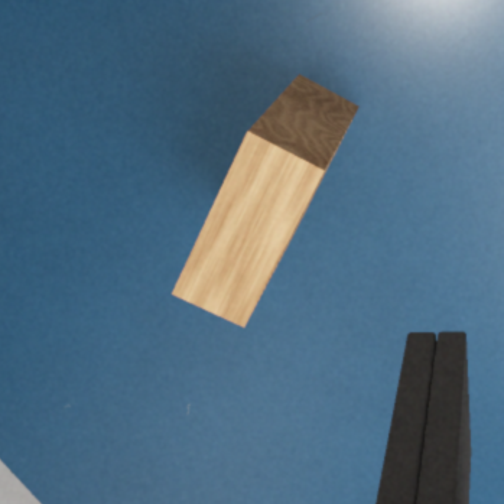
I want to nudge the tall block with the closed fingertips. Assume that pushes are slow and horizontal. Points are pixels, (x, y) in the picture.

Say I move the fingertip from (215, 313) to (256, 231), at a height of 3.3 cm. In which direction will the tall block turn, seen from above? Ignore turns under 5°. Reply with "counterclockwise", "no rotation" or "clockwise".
no rotation
